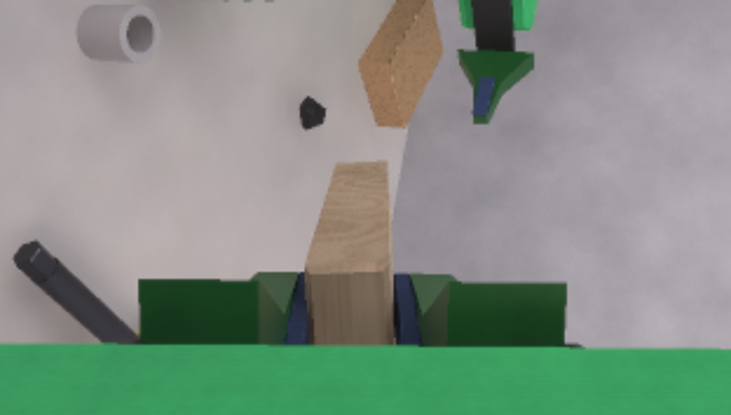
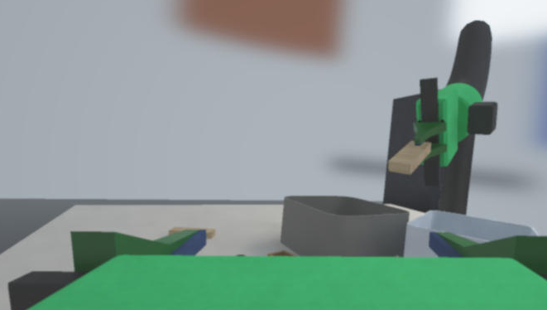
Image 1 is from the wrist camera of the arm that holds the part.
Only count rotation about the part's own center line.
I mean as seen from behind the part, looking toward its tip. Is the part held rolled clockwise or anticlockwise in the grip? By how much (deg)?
Anticlockwise, 4 degrees

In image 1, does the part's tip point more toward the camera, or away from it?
Away
